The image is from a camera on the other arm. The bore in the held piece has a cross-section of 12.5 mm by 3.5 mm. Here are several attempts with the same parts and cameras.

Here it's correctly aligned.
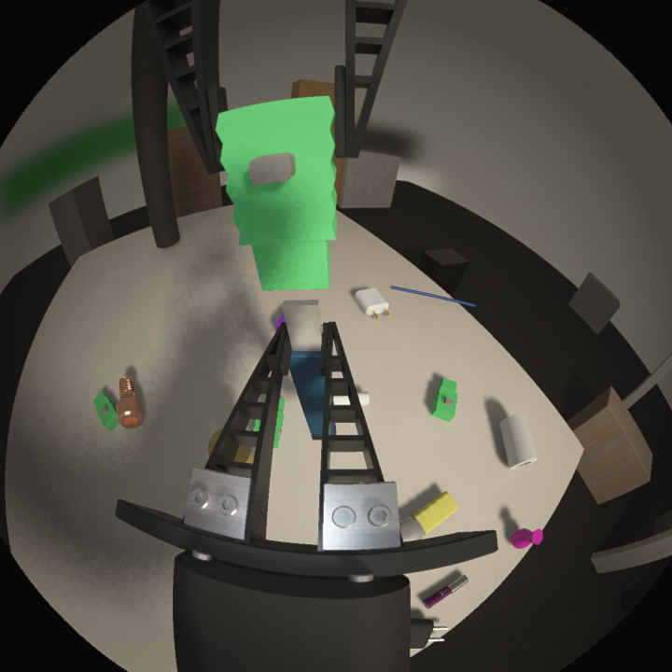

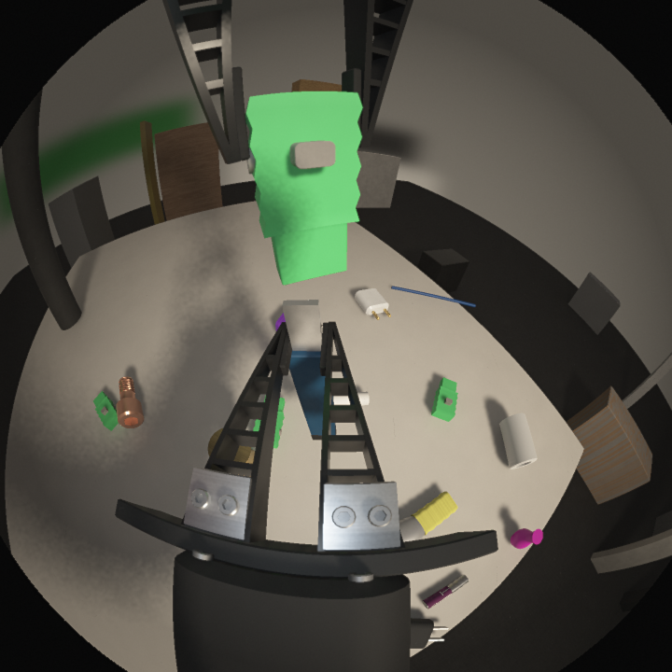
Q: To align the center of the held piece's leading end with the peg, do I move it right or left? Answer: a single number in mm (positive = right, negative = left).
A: -4.5

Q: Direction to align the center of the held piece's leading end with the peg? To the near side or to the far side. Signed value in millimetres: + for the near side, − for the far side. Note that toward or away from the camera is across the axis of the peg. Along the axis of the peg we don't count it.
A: 1.9

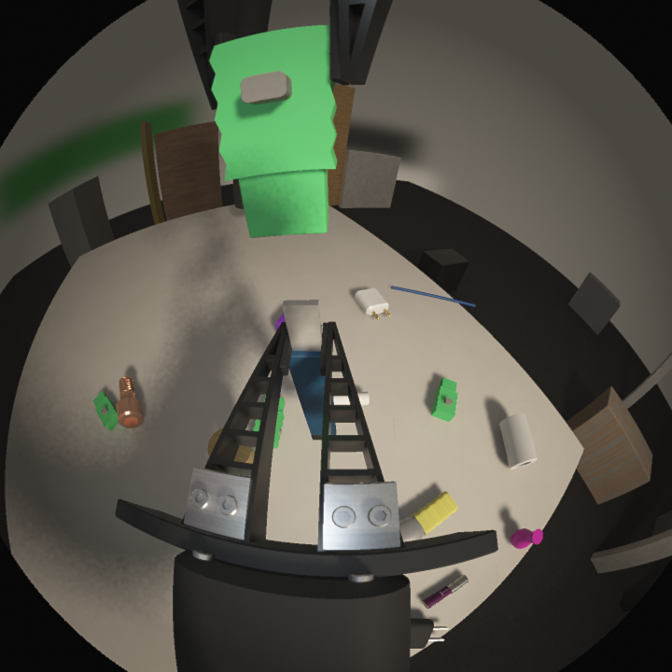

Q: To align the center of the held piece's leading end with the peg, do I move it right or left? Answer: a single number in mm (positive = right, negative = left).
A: -0.1

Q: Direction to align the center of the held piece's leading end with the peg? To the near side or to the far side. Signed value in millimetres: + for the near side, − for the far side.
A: -0.2

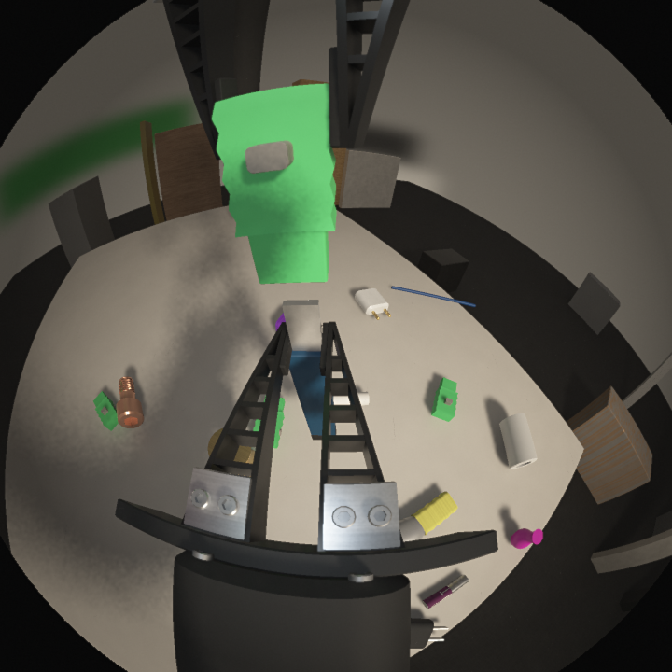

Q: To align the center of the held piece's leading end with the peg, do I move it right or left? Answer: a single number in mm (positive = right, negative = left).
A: 0.2

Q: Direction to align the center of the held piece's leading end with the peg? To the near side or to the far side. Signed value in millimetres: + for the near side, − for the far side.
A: -0.3

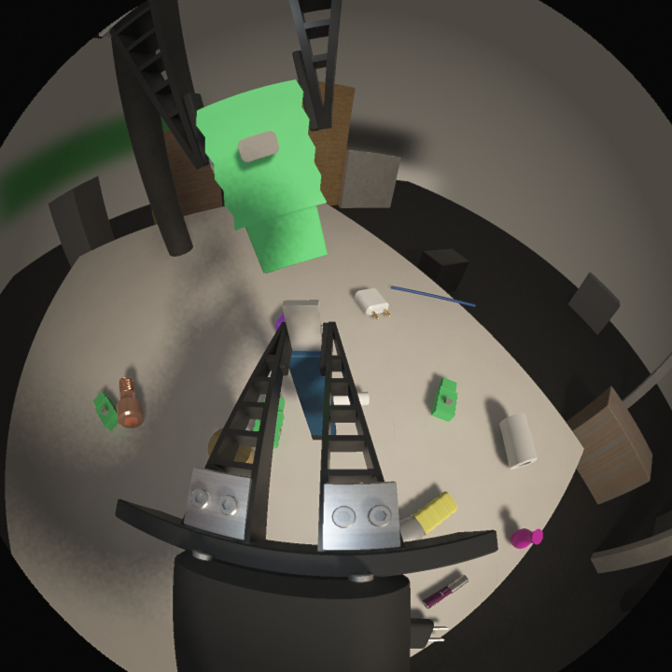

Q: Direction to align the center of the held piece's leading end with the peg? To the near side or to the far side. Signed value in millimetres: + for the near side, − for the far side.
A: 5.5
